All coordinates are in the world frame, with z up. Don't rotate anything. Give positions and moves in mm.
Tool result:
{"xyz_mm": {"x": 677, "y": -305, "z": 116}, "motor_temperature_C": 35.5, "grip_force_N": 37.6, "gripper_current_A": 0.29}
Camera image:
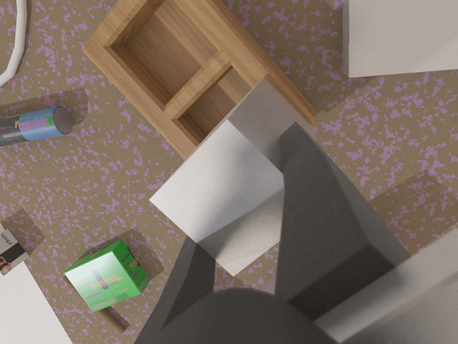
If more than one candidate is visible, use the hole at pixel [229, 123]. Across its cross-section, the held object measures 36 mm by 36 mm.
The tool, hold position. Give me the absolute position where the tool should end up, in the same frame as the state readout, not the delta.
{"x": 677, "y": -305, "z": 116}
